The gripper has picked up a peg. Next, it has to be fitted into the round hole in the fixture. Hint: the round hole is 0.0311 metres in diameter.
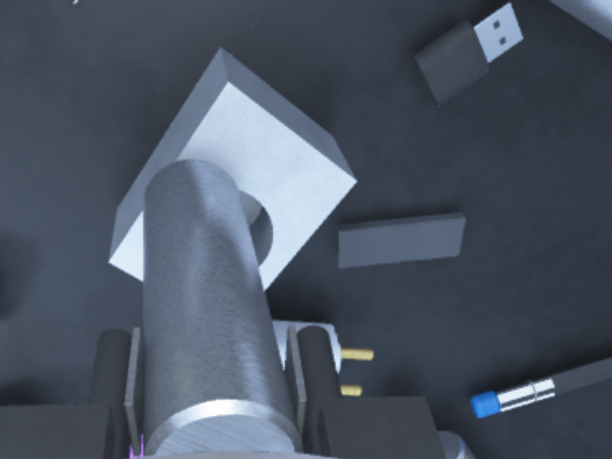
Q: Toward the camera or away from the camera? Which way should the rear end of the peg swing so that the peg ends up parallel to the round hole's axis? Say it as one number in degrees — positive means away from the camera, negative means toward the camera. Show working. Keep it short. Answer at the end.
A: Tip at x=192, y=204
50 mm back along its center line: x=205, y=304
If it were straight, that would be at x=196, y=298
The difference has a component of 7.4 px away from the camera
At about 3.76 px/mm, that's 7.4 / 3.76 = 2.0 mm
Its rear end leans asin(2.0 / 50) = 2° that way, so its tip points toward the camera
Answer: -2
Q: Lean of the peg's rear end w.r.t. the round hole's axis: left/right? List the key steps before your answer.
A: Tip at x=192, y=204
50 mm back along its center line: x=205, y=304
If it were straight, that would be at x=196, y=298
The difference has a component of 7.5 px right
At about 4.4 px/mm, that's 7.5 / 4.4 = 1.7 mm
Its rear end leans asin(1.7 / 50) = 2° that way, so its tip points left
Answer: Right
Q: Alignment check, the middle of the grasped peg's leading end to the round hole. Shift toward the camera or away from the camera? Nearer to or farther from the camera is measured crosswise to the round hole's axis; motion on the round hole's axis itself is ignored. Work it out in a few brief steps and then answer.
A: Tip at x=192, y=204, round hole at x=222, y=237
Gap along the axis ≈ 2.1 mm
Pushed straight in, it lands at x=192, y=201
Its miss has a component of 37.4 px toward the camera
Scale that way ≈ 3.19 px/mm
Offset = 37.4 / 3.19 = 11.7 mm
Answer: Away
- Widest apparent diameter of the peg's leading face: 87 px
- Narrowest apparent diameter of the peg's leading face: 81 px
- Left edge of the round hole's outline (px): x=170, y=240
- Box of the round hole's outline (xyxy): [170, 187, 273, 282]
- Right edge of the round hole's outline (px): x=273, y=233
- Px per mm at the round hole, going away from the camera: 3.1
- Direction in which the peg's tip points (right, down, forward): [-0.13, -0.67, 0.73]
